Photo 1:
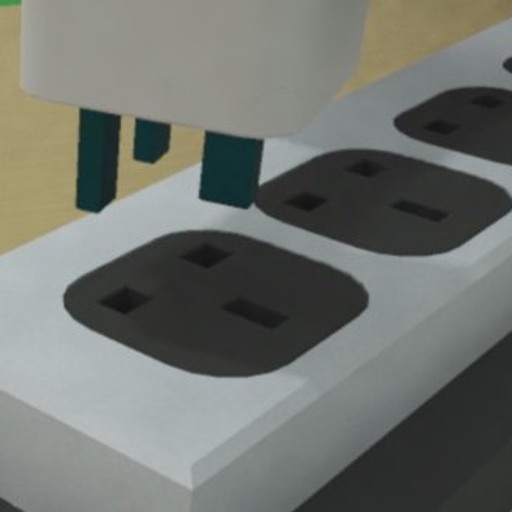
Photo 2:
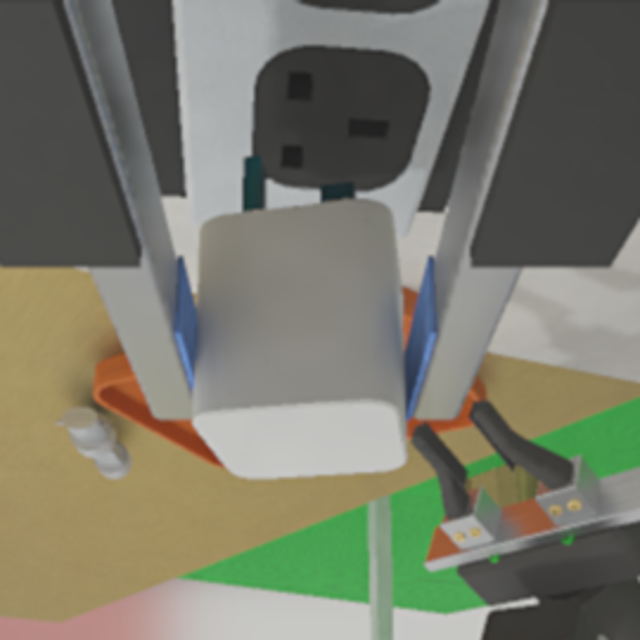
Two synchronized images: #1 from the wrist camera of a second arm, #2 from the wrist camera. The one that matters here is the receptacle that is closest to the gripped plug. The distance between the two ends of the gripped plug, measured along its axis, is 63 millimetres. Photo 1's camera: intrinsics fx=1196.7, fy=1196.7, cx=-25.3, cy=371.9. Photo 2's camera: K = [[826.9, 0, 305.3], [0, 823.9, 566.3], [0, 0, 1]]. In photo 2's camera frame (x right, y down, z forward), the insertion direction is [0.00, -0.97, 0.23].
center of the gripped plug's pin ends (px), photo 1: (180, 192)
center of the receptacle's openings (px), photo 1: (215, 295)
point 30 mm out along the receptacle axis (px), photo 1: (236, 115)
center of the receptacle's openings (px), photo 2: (336, 127)
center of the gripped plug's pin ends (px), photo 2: (305, 191)
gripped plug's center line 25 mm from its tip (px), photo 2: (305, 287)
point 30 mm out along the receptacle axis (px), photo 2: (337, 239)
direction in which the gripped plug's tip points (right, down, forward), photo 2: [0.00, -0.97, 0.23]
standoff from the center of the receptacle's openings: 0.0164 m
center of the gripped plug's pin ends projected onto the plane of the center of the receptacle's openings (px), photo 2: (305, 131)
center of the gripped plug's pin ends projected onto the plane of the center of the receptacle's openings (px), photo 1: (172, 285)
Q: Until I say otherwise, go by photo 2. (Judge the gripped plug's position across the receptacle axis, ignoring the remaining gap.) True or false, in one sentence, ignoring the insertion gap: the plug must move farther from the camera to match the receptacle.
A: False, it must not move farther from the camera.
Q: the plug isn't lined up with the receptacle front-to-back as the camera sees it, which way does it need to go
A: forward, toward the camera
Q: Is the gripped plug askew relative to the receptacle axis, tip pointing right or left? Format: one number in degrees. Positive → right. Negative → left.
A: 0
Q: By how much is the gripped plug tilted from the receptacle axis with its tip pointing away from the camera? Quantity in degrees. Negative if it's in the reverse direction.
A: 0
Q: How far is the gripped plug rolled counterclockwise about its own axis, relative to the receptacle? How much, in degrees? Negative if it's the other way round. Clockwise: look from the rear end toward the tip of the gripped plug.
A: 16
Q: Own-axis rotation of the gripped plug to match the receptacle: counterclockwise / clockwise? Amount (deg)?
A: 16° clockwise
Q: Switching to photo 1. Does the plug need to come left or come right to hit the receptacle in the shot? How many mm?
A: Right, 7.1 mm
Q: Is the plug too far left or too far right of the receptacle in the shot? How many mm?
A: Left, 7.1 mm
